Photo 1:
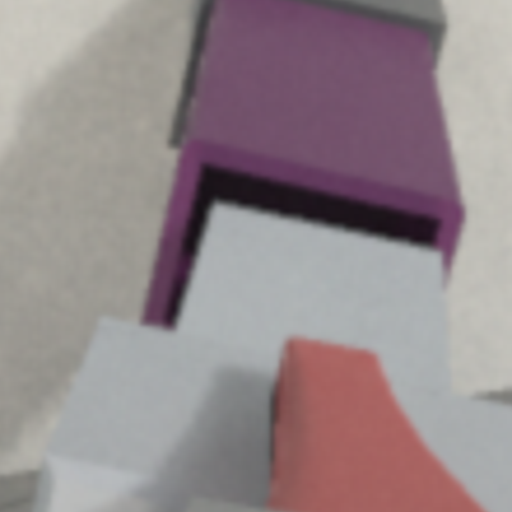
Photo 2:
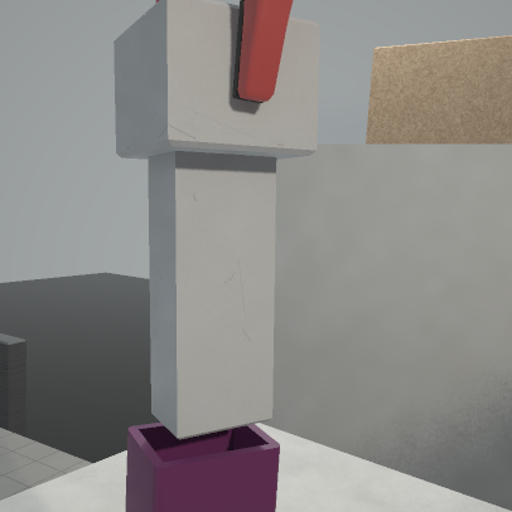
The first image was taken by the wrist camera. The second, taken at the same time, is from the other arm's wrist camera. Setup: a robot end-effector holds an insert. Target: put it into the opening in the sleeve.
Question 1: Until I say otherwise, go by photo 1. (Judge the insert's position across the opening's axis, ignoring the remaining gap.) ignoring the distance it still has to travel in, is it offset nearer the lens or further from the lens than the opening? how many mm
further from the lens, 1.4 mm
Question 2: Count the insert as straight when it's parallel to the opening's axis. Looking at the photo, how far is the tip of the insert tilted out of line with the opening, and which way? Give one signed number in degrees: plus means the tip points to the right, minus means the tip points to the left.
2.1°
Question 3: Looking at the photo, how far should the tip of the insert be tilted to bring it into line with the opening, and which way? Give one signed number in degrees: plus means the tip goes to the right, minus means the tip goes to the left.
-2.1°
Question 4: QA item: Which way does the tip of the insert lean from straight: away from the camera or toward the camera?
The tip leans 1.9° away from the camera.
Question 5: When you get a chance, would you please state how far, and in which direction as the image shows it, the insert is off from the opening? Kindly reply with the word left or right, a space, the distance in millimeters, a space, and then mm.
right 1.2 mm
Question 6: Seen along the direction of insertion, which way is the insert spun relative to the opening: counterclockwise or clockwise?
It's spun counterclockwise.
